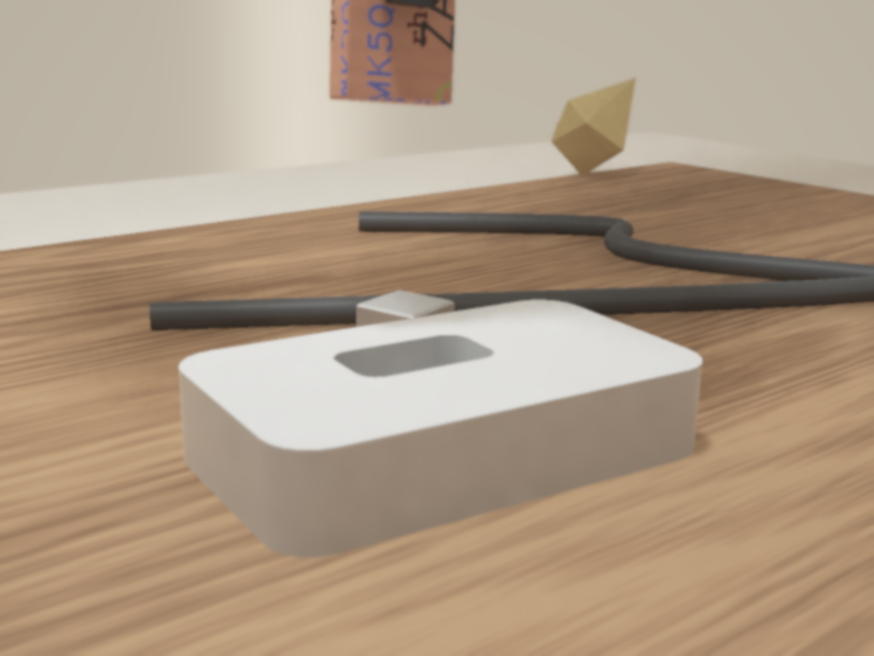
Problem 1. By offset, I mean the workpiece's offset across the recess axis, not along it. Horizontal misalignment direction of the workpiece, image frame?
left
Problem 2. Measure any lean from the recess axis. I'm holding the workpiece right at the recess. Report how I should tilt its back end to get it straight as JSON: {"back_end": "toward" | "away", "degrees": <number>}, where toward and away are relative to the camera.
{"back_end": "toward", "degrees": 9}
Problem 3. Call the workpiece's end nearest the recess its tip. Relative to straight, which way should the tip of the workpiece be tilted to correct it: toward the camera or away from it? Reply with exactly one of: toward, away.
away
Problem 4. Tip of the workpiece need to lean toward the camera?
No
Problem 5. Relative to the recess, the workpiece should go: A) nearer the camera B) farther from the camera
A
